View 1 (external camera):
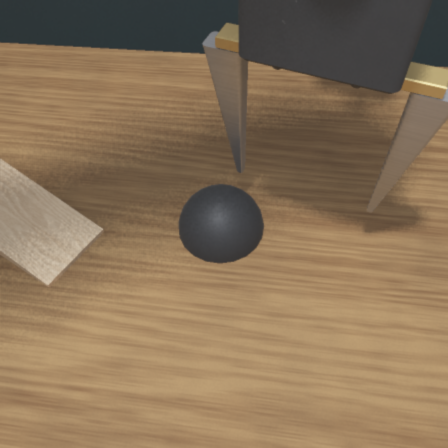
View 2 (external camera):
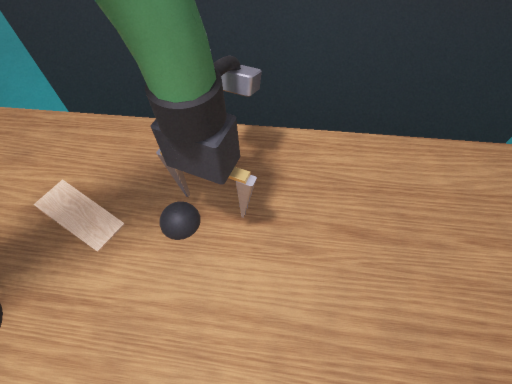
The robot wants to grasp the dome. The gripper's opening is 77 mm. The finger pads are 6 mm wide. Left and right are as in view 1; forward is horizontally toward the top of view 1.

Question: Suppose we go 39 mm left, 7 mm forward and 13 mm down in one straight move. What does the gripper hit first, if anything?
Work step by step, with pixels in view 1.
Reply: Path of the gripper's tip: [302, 188] to [237, 195]
Height above the table: 27 mm to 13 mm
Nothing is in the way.
Answer: Nothing
